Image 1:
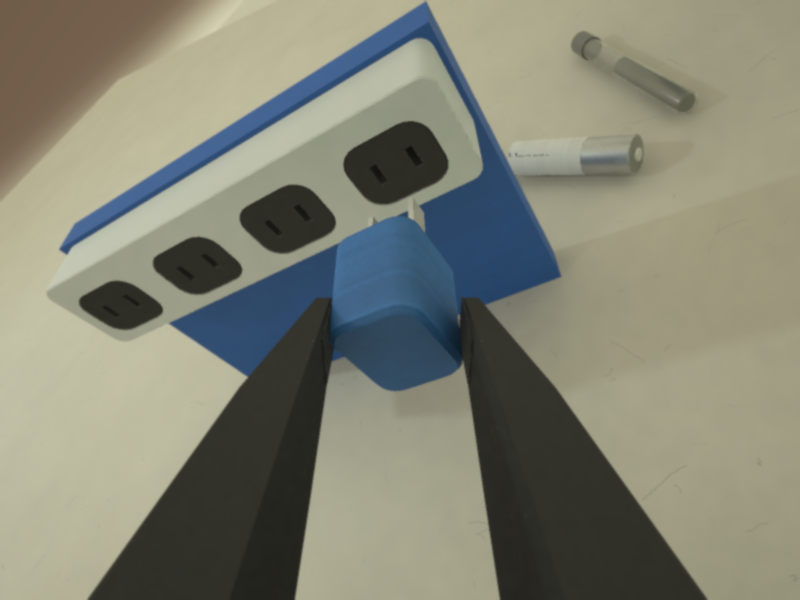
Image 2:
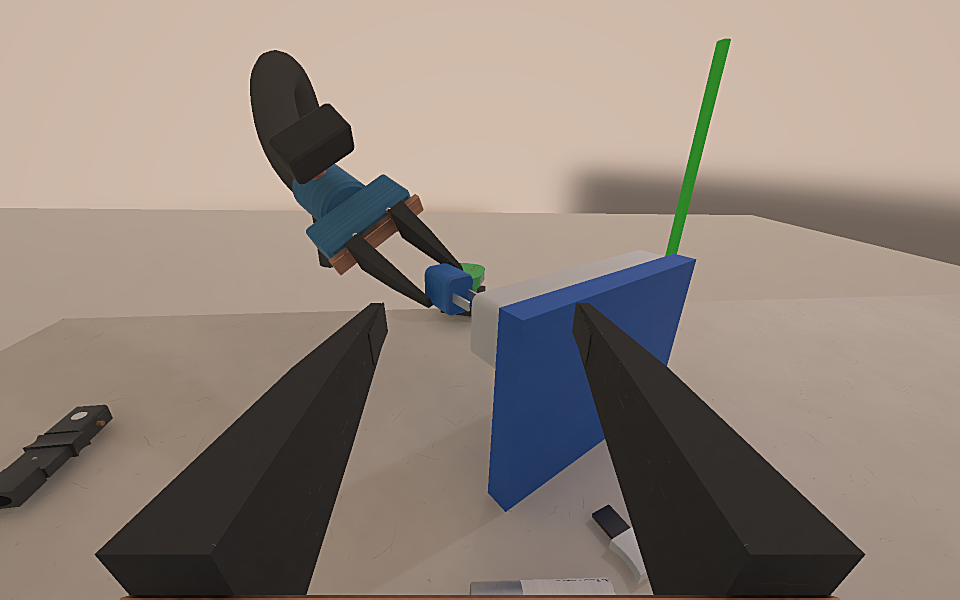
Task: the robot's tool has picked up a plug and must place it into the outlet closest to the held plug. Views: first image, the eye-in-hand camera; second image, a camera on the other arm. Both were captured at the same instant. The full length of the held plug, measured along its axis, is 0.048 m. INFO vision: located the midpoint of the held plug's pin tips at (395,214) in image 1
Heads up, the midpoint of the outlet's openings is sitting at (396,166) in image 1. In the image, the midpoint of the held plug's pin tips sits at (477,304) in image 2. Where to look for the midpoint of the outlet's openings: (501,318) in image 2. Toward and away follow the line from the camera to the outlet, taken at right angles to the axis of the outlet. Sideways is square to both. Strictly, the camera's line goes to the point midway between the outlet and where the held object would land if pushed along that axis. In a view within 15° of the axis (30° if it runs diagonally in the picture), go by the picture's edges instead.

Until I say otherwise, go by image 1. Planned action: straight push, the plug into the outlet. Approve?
Yes. It's lined up and straight, so push it straight in.

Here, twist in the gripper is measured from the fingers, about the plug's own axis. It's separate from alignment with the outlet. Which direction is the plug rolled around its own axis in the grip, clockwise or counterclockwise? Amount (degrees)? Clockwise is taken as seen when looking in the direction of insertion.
counterclockwise, 31 degrees

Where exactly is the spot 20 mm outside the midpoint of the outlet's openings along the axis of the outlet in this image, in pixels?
(396,206)

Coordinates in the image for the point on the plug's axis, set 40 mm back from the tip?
(397,327)

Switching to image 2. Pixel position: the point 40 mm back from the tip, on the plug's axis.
(443,285)

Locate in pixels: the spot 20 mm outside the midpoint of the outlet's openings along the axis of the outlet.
(480,307)

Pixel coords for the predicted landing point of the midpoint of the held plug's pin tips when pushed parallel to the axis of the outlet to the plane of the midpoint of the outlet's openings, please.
(501,318)

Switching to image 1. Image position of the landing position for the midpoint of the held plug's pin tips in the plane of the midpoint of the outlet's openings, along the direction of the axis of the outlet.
(395,165)

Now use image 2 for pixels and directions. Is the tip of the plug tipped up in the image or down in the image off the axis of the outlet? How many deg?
0 degrees
